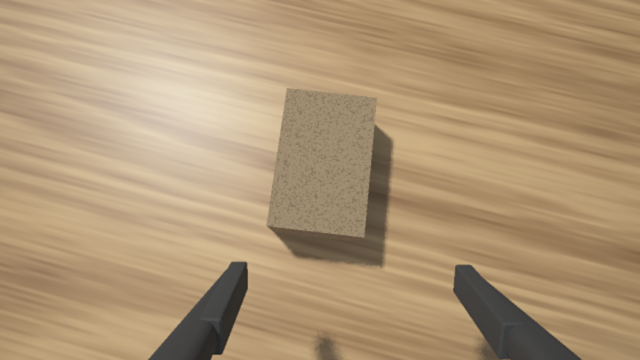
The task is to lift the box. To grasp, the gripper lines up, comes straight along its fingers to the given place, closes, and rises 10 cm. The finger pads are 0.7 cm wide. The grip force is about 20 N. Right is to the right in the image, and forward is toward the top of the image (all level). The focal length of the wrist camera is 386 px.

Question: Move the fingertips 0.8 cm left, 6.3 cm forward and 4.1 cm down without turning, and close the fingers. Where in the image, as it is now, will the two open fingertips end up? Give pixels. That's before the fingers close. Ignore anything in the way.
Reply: [251, 132] and [393, 134]

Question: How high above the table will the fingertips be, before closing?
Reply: 2.0 cm

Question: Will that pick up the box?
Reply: Yes.

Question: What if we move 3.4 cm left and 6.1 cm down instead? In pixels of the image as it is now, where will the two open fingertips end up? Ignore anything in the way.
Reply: [199, 273] and [338, 275]
